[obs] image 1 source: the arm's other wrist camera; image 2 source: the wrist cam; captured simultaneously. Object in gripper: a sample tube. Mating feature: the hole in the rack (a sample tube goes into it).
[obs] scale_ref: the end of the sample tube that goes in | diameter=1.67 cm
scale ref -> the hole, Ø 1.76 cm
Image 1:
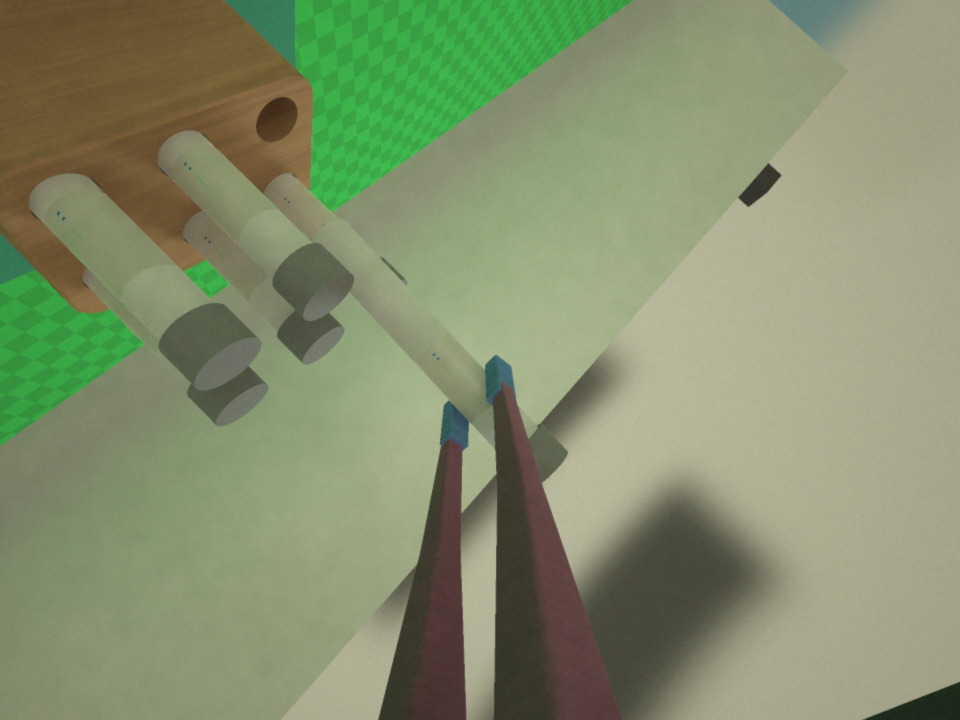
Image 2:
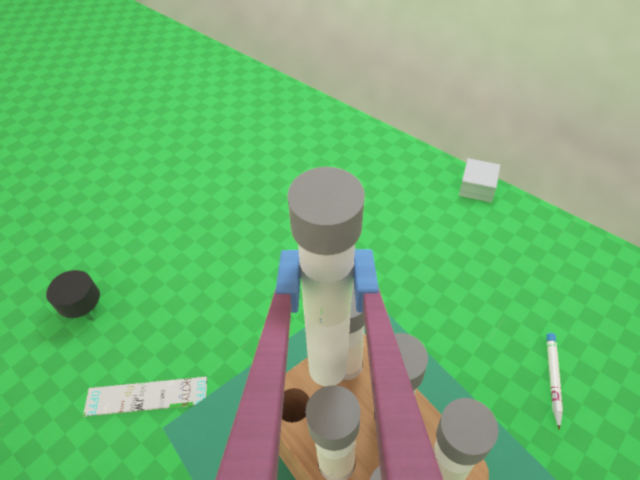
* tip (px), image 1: (327, 234)
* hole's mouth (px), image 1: (277, 120)
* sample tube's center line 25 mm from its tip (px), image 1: (372, 283)
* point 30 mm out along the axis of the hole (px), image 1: (336, 177)
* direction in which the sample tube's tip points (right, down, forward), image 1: [-0.68, -0.73, 0.07]
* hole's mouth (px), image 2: (293, 405)
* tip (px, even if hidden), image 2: (327, 368)
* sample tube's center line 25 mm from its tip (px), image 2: (327, 344)
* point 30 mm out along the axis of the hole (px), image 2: (287, 380)
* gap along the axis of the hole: 37.8 mm
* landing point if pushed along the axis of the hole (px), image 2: (330, 401)
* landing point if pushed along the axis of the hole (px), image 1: (256, 165)

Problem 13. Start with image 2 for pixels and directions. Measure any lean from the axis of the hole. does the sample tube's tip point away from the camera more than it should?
yes

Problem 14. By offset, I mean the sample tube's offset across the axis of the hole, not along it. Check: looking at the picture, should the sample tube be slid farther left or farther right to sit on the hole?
Farther left

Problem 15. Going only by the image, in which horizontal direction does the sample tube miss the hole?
Rightward

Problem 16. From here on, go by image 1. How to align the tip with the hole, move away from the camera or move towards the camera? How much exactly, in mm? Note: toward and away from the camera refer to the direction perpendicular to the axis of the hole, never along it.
7.7 mm towards

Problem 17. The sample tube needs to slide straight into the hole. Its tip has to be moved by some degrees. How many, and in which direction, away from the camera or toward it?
2 degrees, toward the camera.

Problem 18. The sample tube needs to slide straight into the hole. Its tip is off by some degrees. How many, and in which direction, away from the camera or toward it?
2 degrees, away from the camera.
